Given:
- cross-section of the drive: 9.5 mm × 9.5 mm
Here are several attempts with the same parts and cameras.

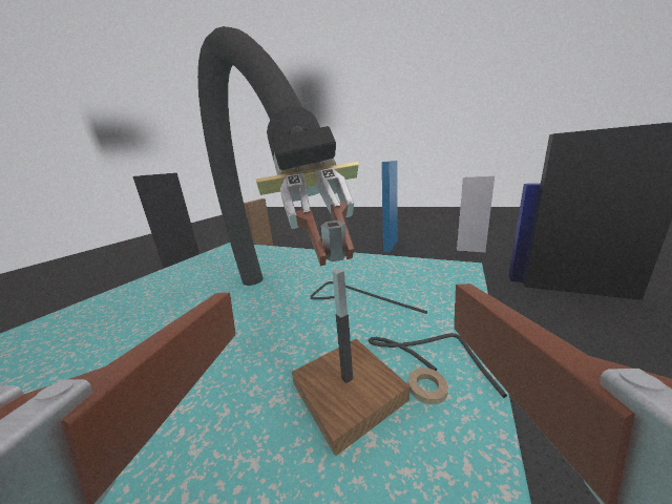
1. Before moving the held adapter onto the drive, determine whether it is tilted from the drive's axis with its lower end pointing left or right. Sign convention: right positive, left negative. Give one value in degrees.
-1
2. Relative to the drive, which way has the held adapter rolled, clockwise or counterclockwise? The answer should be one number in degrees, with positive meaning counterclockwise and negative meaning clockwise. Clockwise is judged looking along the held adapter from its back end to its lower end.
-22
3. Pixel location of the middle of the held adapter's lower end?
(335, 256)
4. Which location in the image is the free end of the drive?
(338, 270)

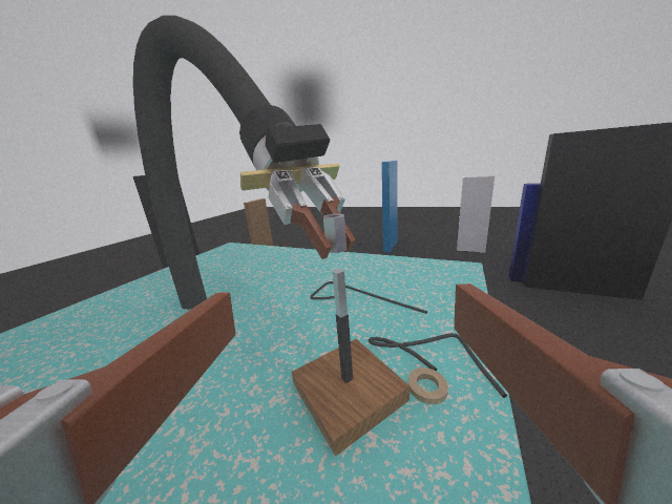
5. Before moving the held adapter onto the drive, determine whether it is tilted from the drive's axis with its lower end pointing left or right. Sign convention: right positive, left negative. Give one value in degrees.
0
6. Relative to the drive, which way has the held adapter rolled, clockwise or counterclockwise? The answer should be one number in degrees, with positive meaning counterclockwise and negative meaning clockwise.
0
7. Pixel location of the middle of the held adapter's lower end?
(336, 249)
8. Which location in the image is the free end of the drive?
(338, 270)

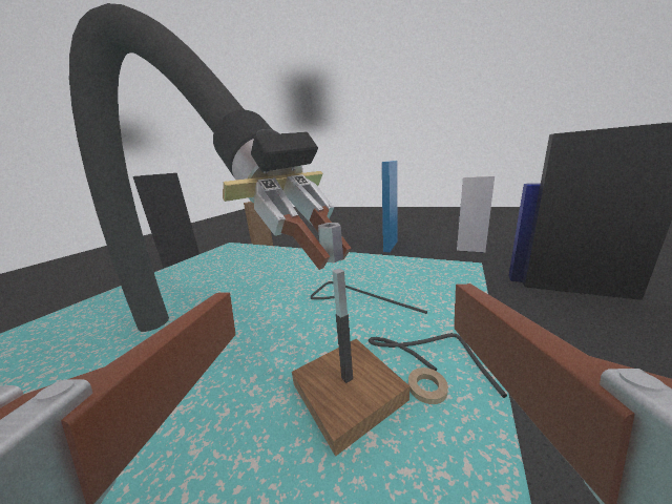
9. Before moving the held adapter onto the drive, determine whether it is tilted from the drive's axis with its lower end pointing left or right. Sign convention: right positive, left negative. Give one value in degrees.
0
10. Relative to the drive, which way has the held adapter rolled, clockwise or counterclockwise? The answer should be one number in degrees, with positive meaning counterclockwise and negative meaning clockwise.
+10
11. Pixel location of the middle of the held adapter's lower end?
(332, 258)
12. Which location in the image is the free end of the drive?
(338, 270)

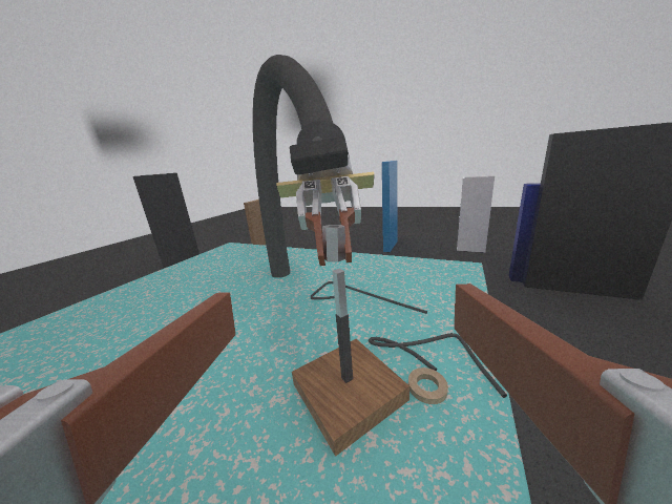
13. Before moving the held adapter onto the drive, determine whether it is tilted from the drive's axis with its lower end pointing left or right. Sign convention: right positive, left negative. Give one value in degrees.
-3
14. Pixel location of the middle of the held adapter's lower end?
(334, 259)
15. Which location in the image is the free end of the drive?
(338, 270)

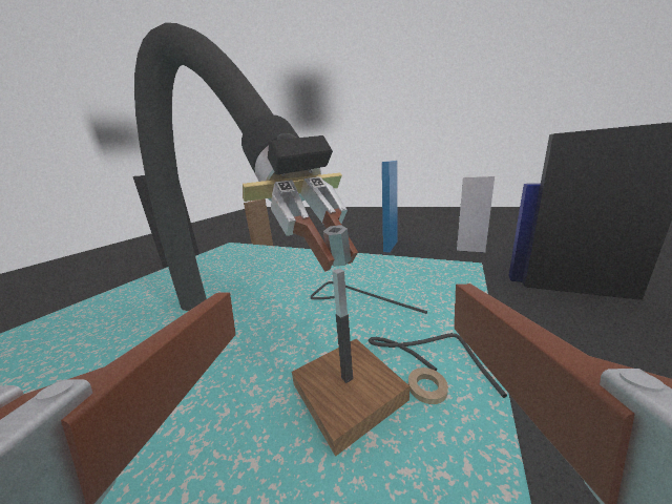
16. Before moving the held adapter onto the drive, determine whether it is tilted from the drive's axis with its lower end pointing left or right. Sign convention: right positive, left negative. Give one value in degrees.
+4
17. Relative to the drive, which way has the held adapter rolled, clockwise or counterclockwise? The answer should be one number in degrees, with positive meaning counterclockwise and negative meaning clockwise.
+25
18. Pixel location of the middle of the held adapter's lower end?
(339, 260)
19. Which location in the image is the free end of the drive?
(338, 270)

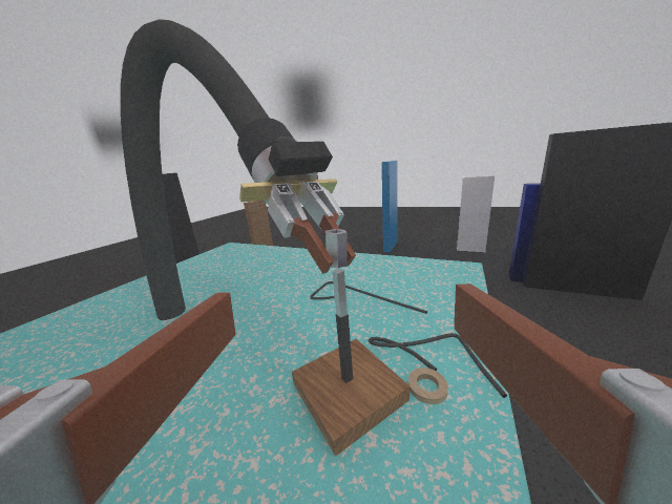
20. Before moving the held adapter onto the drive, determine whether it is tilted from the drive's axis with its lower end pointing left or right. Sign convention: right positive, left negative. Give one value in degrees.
-3
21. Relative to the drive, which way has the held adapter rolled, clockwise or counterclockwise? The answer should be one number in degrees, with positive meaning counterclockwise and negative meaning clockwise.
+5
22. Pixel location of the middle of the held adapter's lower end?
(336, 264)
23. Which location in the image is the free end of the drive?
(338, 270)

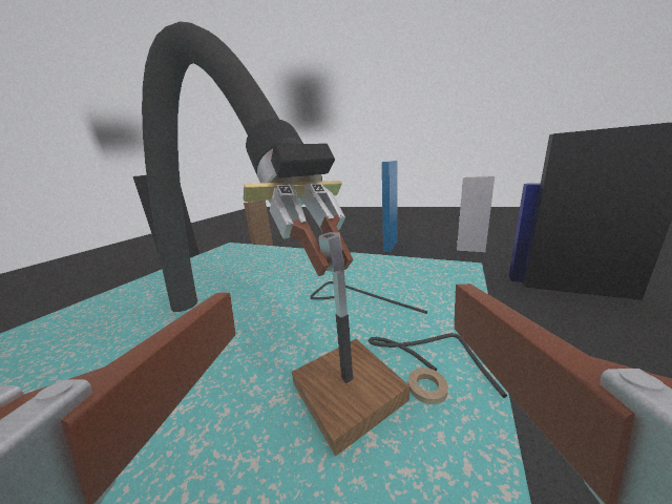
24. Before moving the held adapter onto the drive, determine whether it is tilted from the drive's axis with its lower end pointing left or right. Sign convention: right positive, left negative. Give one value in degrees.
+5
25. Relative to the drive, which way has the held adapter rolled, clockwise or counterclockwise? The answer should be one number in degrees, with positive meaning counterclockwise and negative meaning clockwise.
-5
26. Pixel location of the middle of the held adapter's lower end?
(334, 267)
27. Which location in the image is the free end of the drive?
(338, 270)
